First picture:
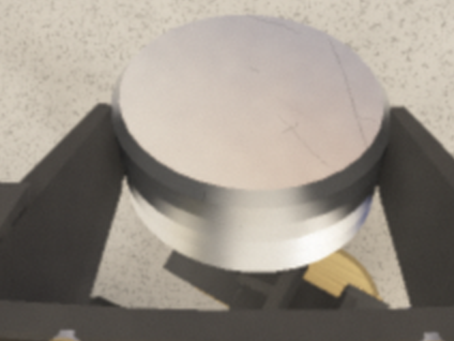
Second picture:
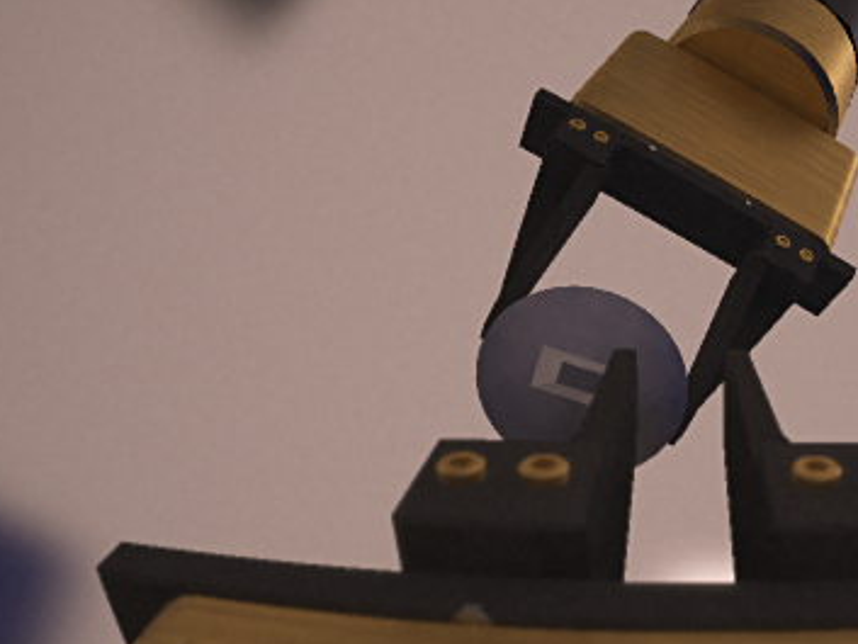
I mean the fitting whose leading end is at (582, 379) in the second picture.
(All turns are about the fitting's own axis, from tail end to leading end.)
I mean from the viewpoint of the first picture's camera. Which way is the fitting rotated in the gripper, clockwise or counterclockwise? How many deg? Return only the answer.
Clockwise, 11.5 degrees
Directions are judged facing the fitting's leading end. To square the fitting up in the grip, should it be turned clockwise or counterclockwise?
Clockwise
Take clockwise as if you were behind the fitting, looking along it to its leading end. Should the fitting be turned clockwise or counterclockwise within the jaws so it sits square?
Counterclockwise
